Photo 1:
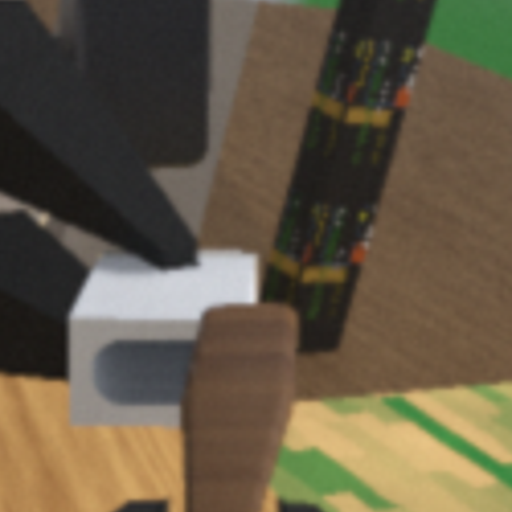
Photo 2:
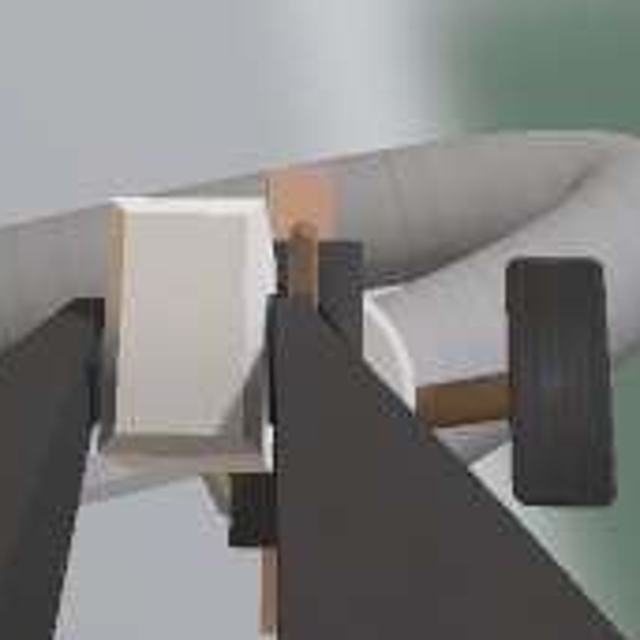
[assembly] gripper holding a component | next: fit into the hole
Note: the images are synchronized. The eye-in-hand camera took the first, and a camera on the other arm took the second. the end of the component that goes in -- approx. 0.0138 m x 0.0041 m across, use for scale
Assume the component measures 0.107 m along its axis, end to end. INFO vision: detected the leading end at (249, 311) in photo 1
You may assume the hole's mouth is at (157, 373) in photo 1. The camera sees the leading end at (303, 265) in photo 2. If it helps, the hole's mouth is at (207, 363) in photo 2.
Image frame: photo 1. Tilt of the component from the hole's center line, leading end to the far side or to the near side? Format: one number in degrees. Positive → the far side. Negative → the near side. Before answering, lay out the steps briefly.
If it were straight, the component would be seen about 17° from end-on
It's seen about 17° from end-on
Its rear end leans 17 - 17 = 0°
Answer: 0
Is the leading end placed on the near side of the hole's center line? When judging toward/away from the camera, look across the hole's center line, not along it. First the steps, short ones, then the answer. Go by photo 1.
Leading end at (249, 311), hole at (157, 373)
Gap along the axis ≈ 8.1 mm
Pushed straight in, it lands at (251, 295)
Its miss has a component of 95.4 px to the near side
Scale that way ≈ 6.42 px/mm
Offset = 95.4 / 6.42 = 14.9 mm
Answer: yes
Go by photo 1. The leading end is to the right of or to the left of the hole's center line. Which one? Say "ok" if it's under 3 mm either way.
right
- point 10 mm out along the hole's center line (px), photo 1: (151, 395)
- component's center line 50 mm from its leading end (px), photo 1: (233, 434)
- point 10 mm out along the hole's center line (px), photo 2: (212, 371)
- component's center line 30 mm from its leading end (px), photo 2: (304, 297)
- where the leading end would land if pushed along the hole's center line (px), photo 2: (302, 255)
